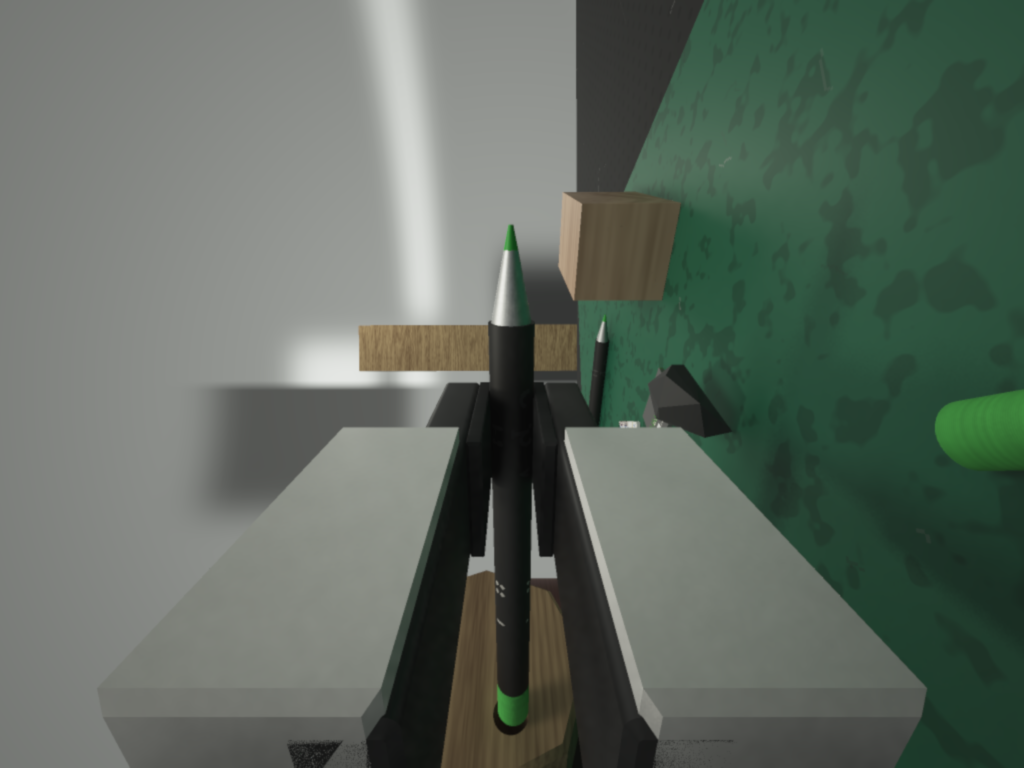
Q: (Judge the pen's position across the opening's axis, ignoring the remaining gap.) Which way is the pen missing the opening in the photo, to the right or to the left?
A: It's missing it to the right.
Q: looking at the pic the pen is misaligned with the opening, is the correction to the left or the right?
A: to the left
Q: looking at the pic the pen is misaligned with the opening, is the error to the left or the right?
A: to the right
